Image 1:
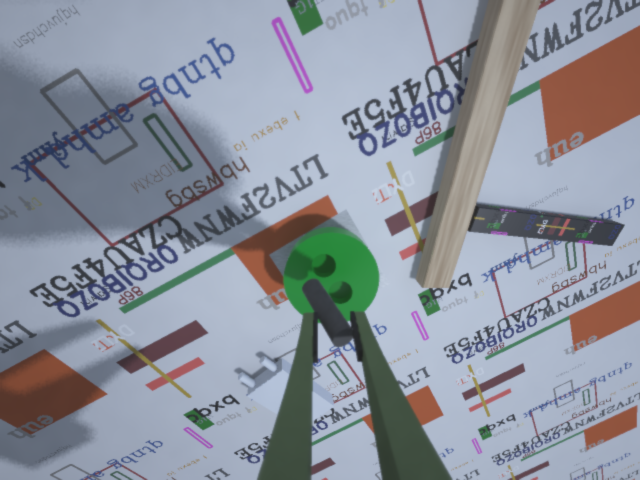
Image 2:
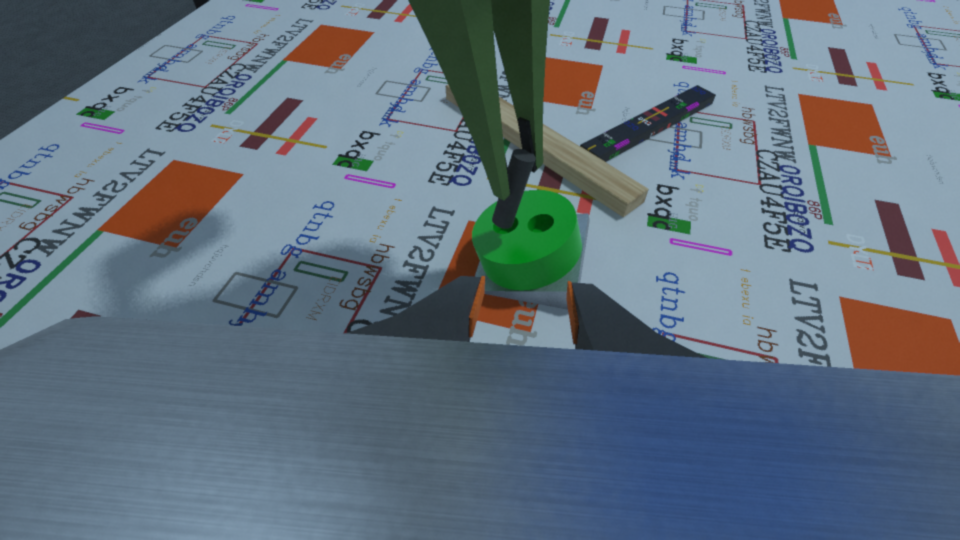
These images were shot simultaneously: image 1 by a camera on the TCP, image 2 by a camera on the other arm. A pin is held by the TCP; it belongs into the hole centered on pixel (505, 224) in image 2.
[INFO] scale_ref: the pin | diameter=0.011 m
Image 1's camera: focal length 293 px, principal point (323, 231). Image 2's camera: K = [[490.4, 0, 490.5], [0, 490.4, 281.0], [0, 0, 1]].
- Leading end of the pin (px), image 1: (311, 286)
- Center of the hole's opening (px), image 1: (323, 265)
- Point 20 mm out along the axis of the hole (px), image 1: (324, 276)
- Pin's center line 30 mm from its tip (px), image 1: (335, 324)
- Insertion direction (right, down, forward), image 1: [-0.02, -0.17, 0.98]
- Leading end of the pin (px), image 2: (502, 221)
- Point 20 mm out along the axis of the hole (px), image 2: (495, 196)
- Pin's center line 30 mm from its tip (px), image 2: (518, 171)
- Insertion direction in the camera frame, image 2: [0.27, 0.65, 0.71]
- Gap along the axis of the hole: 11.8 mm
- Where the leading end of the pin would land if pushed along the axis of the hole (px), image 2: (507, 238)
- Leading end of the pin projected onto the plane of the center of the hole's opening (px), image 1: (311, 279)
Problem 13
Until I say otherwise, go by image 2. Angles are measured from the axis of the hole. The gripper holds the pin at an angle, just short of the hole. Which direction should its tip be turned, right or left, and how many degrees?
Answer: Right, 30 degrees
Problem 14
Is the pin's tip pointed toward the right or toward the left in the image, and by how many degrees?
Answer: Toward the left, 30°
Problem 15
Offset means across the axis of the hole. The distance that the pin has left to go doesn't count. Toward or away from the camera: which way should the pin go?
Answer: Away from the camera
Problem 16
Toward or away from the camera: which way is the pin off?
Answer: Toward the camera
